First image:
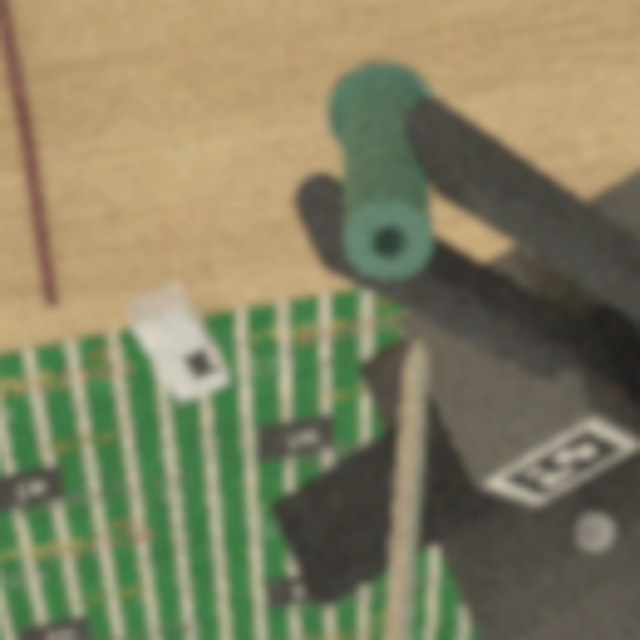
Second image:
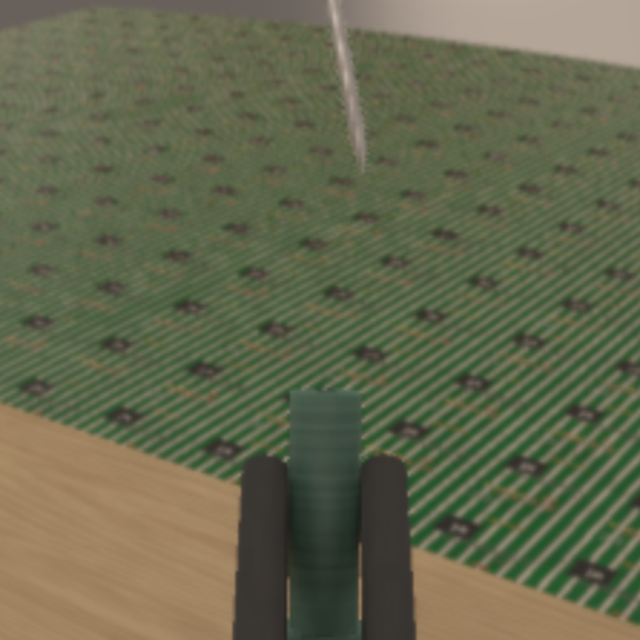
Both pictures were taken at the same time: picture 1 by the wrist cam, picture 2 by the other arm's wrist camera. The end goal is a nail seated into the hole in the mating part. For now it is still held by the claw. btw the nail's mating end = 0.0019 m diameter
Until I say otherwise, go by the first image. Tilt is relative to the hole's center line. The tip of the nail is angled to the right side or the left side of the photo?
It is angled to the right side.
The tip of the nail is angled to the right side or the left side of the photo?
It is angled to the right side.
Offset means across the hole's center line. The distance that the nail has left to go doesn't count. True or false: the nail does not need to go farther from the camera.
False
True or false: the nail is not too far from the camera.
True
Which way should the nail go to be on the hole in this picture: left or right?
left
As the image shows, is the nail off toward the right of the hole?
Yes
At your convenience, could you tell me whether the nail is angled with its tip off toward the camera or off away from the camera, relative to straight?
Toward
